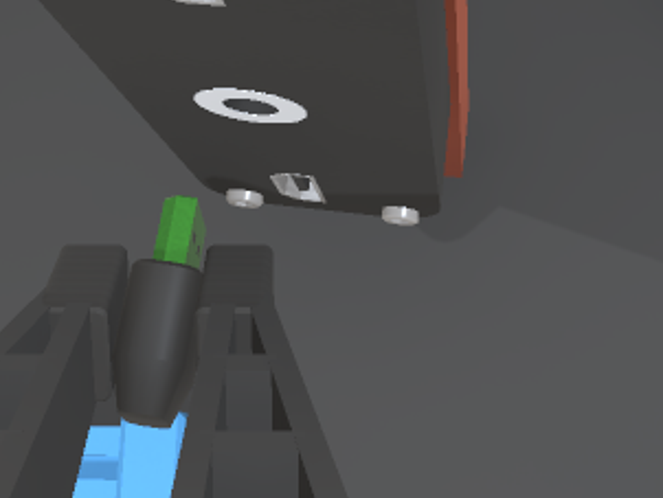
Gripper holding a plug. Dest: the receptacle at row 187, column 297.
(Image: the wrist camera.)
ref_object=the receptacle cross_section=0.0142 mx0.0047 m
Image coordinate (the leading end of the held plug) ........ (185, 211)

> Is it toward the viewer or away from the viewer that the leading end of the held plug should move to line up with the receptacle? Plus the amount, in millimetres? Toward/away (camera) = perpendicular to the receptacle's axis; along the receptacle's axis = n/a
4.3 mm toward
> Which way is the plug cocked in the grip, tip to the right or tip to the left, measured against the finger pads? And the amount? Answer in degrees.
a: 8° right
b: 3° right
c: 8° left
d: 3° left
a
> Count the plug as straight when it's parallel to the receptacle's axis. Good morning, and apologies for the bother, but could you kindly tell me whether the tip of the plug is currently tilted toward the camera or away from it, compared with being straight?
Away
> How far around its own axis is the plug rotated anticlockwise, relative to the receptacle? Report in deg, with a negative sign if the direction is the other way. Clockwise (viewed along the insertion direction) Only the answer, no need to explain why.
-6
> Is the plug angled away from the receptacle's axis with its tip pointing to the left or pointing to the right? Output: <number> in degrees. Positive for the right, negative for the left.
1
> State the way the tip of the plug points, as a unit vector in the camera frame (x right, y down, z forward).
[0.14, -0.88, 0.46]
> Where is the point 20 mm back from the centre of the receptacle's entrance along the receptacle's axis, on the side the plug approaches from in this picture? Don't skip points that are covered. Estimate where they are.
(275, 343)
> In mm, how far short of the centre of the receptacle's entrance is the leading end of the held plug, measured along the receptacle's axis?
4.5 mm
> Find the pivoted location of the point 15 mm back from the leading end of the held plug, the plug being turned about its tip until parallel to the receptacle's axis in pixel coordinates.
(165, 325)
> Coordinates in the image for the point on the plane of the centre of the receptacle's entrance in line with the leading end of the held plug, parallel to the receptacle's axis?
(191, 178)
